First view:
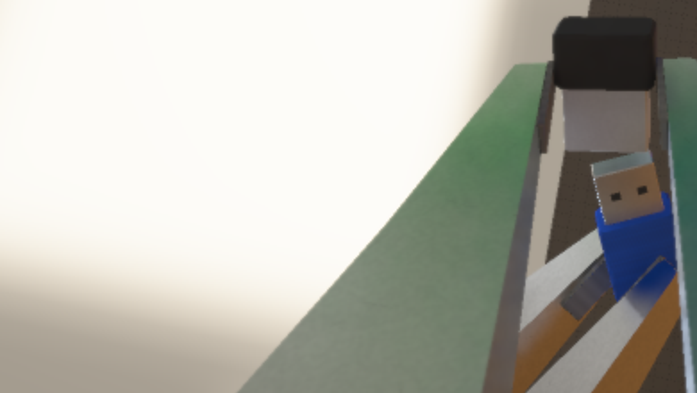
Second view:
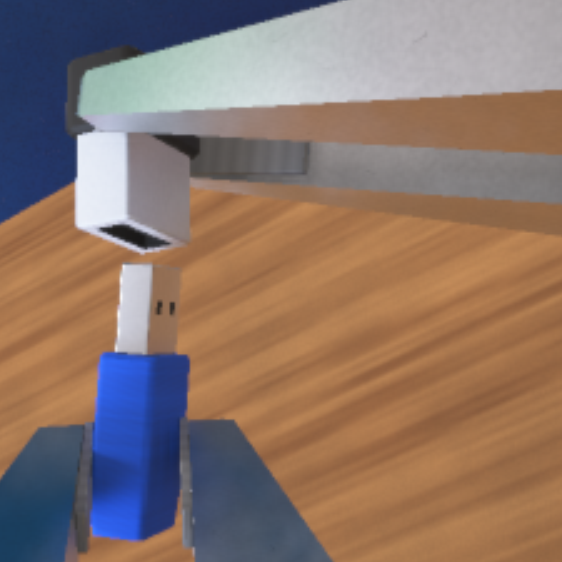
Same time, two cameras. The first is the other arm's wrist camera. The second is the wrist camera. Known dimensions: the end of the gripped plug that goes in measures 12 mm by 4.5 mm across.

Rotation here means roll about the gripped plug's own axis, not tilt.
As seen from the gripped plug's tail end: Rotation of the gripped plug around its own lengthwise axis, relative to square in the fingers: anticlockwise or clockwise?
Anticlockwise
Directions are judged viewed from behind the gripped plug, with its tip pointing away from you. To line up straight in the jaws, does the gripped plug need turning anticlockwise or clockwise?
Clockwise
